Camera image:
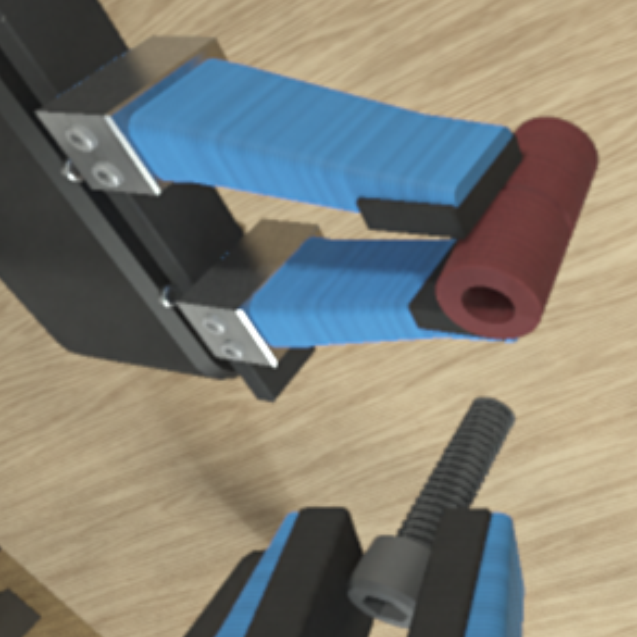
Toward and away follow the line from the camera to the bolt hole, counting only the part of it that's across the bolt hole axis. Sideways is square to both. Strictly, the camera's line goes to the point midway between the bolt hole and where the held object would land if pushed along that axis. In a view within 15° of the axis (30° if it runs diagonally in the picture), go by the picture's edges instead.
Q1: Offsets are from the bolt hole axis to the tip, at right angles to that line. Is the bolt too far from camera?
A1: Yes

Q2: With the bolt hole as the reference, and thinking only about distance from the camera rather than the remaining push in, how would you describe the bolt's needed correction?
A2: Closer to the camera

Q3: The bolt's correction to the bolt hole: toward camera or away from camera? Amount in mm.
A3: Toward camera, 7.9 mm.

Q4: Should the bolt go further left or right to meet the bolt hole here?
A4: left

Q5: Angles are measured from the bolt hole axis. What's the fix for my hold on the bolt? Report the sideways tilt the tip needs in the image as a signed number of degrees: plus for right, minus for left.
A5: -7°

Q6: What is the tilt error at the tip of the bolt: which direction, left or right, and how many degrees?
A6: Right, 7°

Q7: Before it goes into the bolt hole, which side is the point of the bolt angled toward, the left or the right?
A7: It's angled toward the right.
